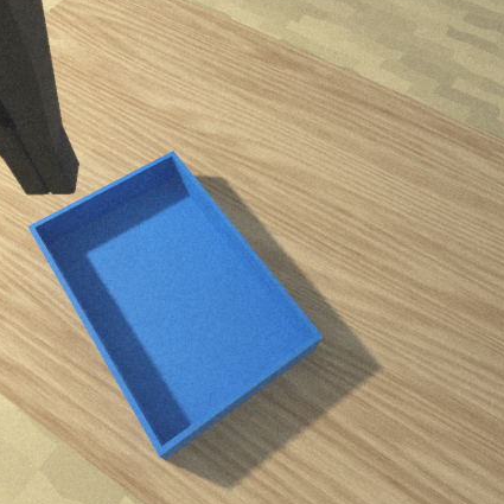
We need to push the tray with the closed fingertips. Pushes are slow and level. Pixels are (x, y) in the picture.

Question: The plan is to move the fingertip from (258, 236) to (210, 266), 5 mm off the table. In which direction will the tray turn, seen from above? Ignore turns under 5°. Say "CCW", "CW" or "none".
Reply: none
